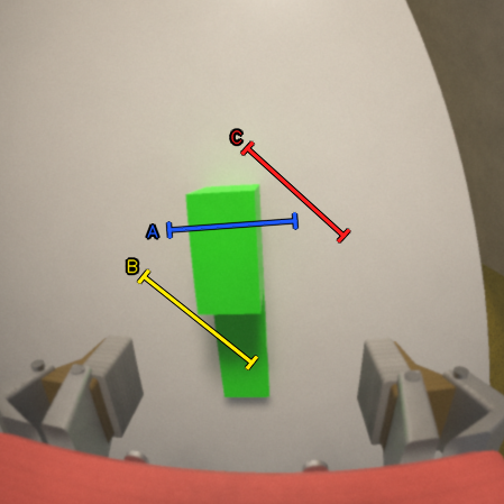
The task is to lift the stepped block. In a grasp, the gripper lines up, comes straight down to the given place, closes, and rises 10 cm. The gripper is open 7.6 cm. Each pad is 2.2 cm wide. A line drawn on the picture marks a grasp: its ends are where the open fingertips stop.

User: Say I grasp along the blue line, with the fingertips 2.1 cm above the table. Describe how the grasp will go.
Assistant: It's held firmly, and lifts cleanly.
